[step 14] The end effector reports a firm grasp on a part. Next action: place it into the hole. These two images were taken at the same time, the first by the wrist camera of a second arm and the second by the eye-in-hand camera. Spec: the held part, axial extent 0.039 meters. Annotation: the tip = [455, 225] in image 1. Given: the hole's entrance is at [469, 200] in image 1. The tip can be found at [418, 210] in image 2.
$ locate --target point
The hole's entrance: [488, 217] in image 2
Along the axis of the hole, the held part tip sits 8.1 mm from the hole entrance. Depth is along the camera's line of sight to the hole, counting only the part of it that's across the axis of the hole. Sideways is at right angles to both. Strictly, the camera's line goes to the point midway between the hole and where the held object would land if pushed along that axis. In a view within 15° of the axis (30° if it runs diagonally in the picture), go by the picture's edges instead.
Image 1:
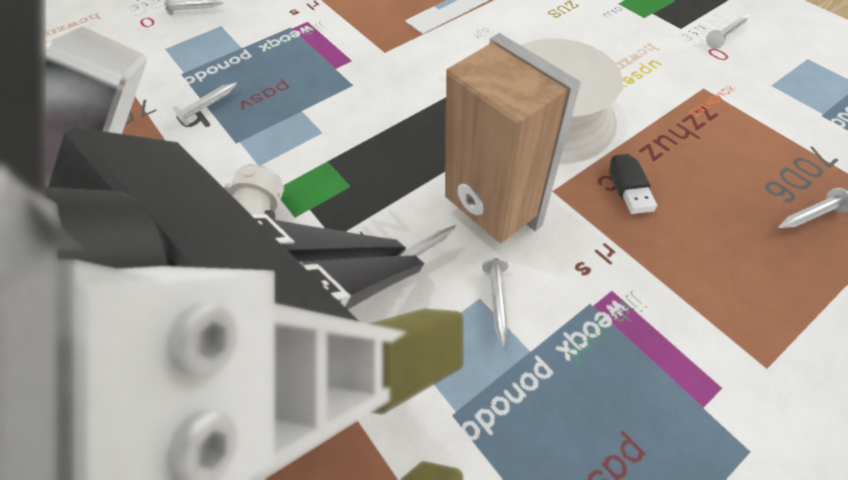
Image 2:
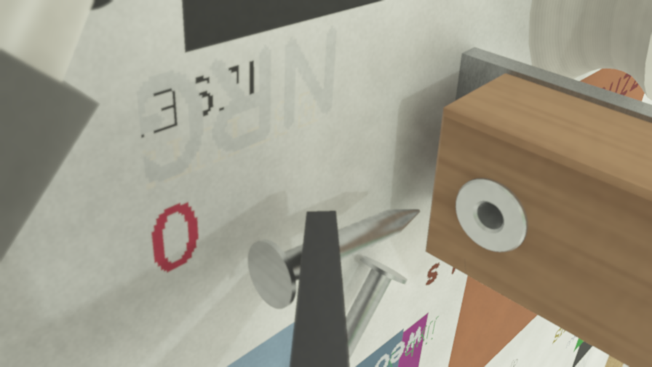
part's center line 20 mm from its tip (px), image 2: [348, 240]
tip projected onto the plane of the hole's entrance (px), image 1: [468, 216]
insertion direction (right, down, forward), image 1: [0.75, -0.55, 0.37]

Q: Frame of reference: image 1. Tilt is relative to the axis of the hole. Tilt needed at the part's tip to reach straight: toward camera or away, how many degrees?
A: Away, 7°

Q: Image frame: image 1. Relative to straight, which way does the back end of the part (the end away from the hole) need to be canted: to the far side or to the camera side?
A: Camera side
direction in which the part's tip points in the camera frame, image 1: [0.83, -0.51, 0.24]

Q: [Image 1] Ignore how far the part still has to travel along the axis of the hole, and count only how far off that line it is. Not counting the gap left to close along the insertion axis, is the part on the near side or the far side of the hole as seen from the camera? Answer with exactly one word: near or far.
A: far

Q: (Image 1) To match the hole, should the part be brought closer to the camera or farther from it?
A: Closer
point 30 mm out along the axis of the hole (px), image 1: [418, 237]

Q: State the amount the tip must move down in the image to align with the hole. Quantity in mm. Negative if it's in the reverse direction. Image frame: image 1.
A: -5.6

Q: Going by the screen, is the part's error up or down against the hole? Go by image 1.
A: The error is down on the screen.
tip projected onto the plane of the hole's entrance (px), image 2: [441, 194]

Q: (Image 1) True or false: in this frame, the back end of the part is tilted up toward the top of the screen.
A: True

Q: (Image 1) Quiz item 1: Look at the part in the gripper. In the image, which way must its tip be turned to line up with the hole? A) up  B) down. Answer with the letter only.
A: A
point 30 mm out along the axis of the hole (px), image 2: [395, 290]
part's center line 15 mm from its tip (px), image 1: [428, 242]
